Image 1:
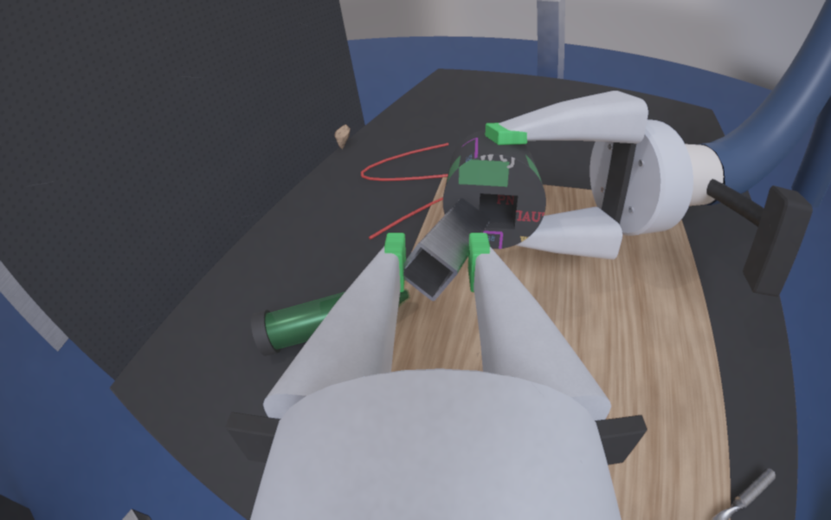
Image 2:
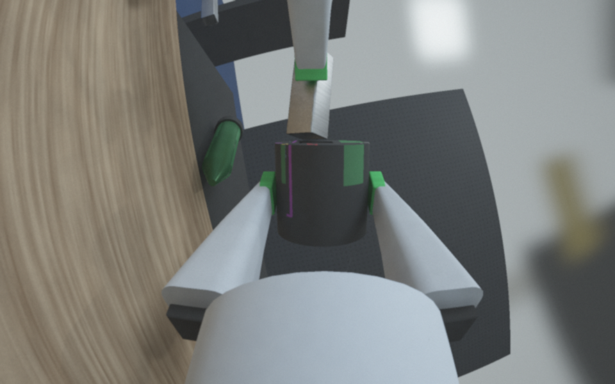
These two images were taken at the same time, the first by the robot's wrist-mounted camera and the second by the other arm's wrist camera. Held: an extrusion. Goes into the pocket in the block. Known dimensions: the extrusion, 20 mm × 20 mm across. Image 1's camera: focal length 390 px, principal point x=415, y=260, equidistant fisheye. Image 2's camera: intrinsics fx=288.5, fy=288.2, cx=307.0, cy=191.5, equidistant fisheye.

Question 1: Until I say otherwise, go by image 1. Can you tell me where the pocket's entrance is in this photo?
x=497, y=211
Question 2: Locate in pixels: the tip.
x=466, y=221
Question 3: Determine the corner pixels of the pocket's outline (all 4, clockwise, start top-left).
x=479, y=193, x=518, y=195, x=514, y=229, x=477, y=227
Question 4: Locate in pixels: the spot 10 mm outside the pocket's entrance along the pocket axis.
x=498, y=220
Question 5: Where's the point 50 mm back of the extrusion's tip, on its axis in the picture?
x=434, y=263
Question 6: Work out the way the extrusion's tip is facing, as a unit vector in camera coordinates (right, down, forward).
[0.38, -0.44, 0.81]
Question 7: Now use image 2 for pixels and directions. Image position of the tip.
x=307, y=136
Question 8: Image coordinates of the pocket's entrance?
x=315, y=142
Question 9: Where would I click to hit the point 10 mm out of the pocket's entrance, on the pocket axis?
x=315, y=125
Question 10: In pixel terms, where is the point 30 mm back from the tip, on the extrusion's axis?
x=311, y=92
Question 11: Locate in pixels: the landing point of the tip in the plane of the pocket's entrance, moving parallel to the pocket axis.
x=307, y=140
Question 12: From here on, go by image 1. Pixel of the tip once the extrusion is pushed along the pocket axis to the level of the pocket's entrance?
x=466, y=219
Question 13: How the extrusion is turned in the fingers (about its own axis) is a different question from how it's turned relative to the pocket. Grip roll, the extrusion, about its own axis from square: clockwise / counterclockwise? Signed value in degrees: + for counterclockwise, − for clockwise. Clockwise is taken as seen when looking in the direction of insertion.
-32.7
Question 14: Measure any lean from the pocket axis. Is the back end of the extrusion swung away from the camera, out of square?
No
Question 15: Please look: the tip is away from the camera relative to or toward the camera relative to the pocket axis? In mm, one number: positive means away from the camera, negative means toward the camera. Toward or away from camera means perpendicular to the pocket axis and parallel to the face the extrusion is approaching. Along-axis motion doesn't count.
4.8
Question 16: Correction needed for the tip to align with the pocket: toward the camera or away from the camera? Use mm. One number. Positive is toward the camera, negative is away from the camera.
4.8
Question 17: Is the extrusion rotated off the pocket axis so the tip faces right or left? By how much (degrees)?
Right, 13.4 deg
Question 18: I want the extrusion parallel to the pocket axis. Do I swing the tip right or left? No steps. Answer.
Left
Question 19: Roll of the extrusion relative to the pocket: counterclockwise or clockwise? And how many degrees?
Clockwise, 31.5 deg
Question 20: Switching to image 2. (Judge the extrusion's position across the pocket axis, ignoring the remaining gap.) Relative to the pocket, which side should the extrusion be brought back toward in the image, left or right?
Right
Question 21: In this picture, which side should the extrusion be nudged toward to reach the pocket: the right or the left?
It should be nudged toward the right.
